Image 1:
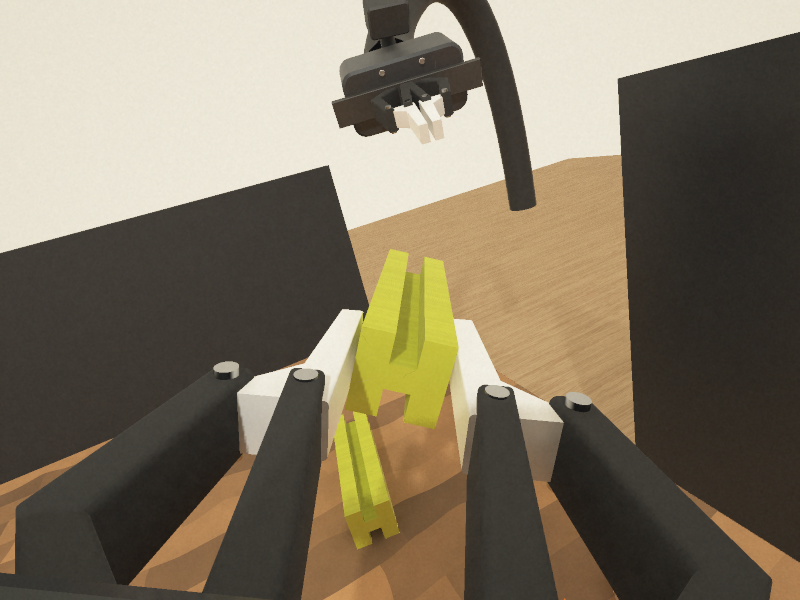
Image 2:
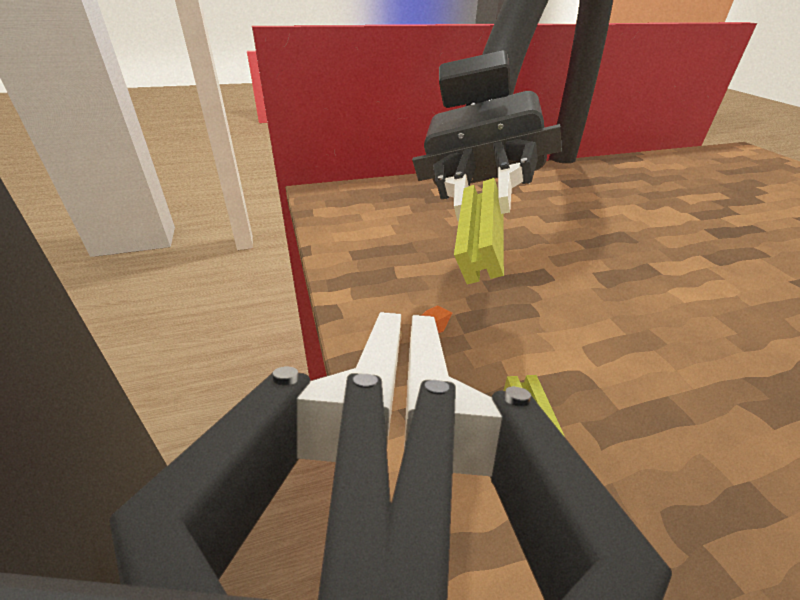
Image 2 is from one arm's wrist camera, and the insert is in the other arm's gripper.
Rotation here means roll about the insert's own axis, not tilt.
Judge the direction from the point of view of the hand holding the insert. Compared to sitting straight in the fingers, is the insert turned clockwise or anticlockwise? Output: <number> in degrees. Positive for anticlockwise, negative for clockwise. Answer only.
-8.1
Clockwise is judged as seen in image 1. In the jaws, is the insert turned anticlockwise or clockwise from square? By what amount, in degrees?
8.1° clockwise
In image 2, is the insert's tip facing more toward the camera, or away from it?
Toward
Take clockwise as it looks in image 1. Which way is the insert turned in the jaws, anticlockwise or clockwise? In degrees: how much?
8.1° clockwise
